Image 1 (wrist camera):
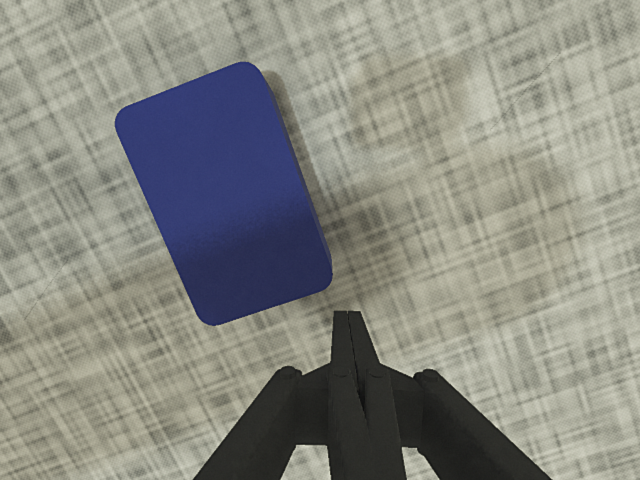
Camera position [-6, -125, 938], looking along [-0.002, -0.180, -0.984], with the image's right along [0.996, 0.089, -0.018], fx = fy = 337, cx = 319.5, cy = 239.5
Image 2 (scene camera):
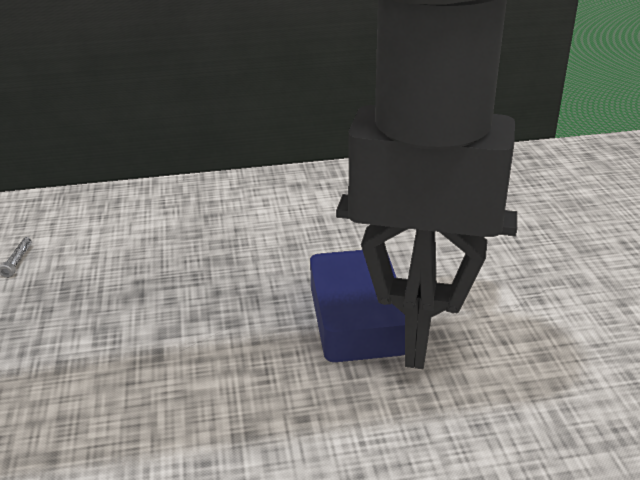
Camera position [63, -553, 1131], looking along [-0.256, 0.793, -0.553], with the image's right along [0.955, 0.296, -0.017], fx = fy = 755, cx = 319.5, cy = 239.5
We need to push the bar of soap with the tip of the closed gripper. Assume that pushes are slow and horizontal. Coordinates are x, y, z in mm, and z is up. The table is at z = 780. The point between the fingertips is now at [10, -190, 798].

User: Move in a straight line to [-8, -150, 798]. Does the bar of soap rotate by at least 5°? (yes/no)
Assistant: yes
